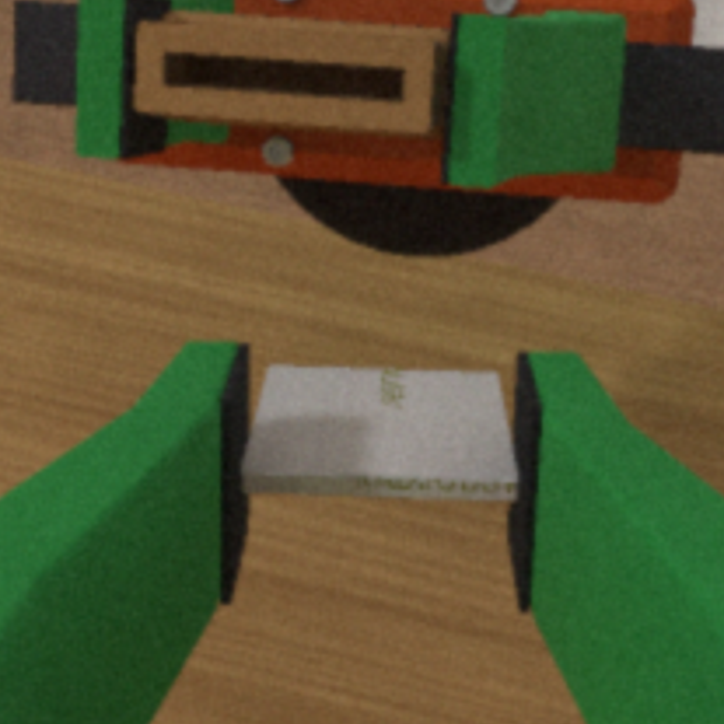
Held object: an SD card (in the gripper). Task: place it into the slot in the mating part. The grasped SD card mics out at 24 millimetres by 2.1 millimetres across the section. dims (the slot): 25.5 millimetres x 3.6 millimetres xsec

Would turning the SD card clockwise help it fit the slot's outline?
Yes.
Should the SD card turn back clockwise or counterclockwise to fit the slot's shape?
clockwise
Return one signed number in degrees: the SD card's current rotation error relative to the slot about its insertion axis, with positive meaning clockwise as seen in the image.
-1.5
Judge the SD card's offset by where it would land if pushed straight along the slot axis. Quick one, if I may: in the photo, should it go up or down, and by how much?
Up, 31.2 mm
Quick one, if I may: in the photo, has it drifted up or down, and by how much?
Down, 31.2 mm
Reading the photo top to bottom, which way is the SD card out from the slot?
Toward the bottom
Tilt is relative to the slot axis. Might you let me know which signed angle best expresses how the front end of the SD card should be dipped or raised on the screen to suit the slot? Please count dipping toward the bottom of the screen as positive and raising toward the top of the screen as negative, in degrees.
+5.7°
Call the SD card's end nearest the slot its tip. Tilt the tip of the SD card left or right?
Right
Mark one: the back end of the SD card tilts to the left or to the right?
right
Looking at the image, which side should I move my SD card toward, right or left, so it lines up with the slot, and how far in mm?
Left, 10.8 mm
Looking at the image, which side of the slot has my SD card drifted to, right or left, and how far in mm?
Right, 10.8 mm
